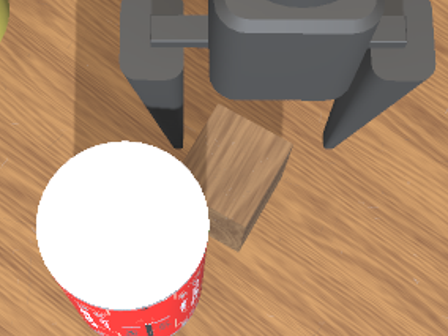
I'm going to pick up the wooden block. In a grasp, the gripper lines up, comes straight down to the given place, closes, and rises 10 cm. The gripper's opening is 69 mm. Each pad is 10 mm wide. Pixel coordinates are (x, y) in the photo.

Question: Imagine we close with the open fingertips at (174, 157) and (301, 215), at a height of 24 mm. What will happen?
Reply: It's held firmly, and lifts cleanly.
